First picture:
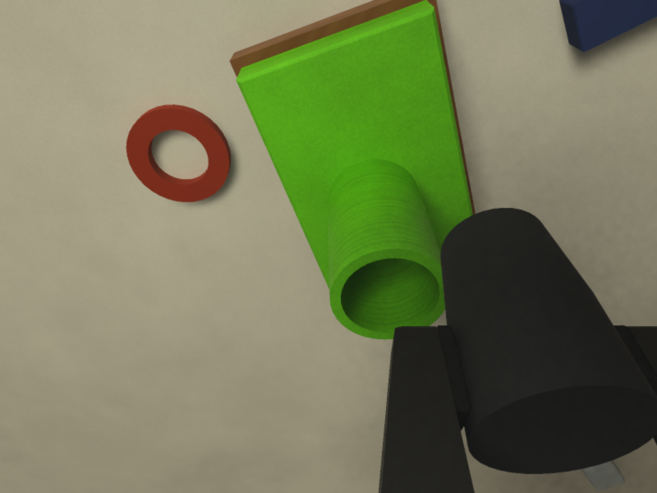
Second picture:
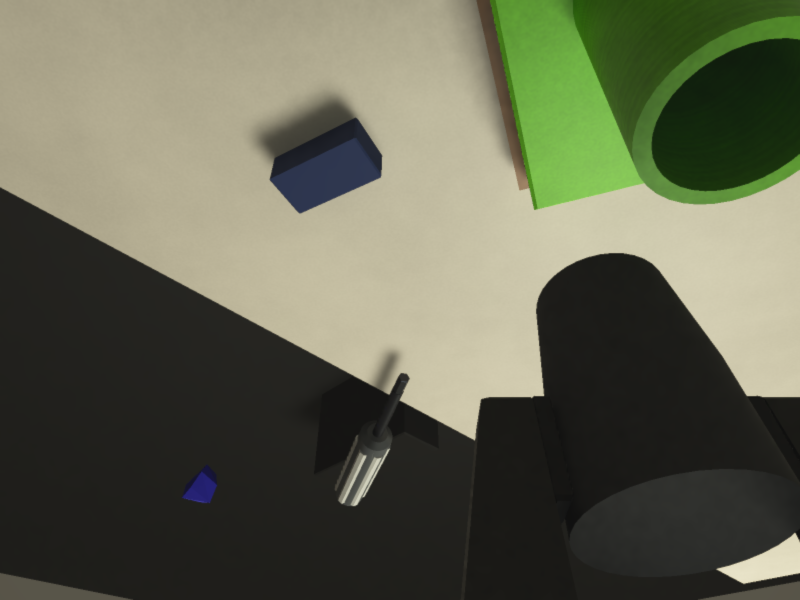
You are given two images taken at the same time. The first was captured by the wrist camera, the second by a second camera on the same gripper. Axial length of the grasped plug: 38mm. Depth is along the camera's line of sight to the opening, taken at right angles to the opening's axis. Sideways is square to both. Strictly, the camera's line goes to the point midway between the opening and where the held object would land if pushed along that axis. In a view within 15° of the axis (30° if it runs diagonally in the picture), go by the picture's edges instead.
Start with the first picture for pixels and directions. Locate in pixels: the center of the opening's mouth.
[389, 297]
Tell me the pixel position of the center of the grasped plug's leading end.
[492, 248]
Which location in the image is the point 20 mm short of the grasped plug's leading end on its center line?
[522, 329]
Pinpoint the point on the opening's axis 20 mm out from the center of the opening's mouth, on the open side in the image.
[400, 359]
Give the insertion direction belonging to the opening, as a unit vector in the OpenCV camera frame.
[-0.01, -0.59, 0.80]
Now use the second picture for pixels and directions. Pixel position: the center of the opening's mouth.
[741, 123]
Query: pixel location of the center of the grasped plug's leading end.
[599, 302]
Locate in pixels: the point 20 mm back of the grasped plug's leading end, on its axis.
[636, 401]
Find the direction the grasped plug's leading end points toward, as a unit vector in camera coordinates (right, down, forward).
[0.00, -0.68, 0.73]
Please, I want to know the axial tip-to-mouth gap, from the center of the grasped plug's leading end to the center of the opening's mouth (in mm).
13.2
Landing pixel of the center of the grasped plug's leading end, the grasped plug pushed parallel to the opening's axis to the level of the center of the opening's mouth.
[583, 246]
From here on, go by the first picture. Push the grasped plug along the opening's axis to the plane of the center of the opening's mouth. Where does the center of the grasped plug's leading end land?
[475, 213]
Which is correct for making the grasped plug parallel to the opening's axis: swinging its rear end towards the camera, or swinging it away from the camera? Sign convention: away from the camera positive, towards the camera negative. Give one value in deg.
-6
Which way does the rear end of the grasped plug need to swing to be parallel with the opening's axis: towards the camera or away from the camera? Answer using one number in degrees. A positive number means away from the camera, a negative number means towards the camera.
-6
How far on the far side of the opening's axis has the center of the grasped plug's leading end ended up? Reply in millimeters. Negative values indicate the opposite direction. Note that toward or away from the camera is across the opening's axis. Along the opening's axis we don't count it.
-17.2
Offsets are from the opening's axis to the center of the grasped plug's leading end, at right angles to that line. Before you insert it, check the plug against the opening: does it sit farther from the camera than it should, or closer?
Closer
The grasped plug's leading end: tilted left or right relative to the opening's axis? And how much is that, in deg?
3° right
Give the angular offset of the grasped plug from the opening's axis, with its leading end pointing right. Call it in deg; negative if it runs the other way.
+3
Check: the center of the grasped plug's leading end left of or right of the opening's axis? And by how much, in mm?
24.2 mm right
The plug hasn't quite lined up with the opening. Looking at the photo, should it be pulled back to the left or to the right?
It should be pulled back to the left.
